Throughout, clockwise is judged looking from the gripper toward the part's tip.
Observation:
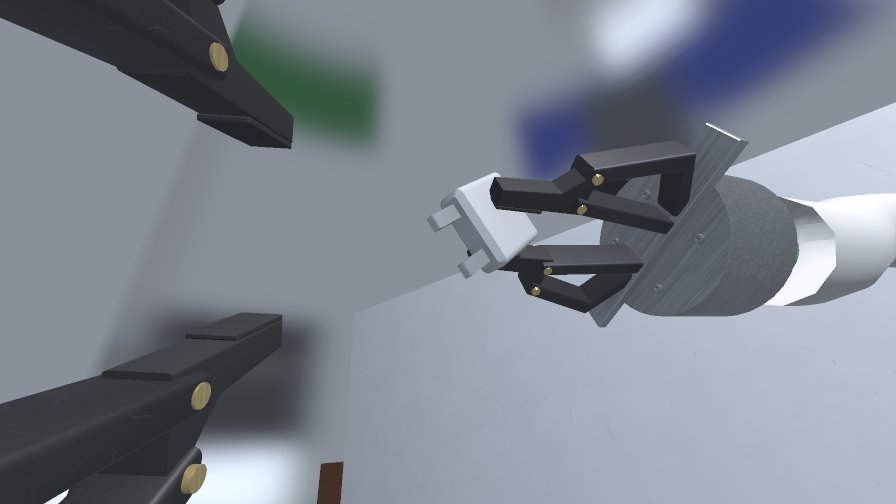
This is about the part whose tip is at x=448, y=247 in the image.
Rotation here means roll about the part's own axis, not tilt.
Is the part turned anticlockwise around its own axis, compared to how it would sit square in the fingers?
yes
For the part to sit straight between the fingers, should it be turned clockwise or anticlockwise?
clockwise
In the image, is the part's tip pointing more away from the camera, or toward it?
toward
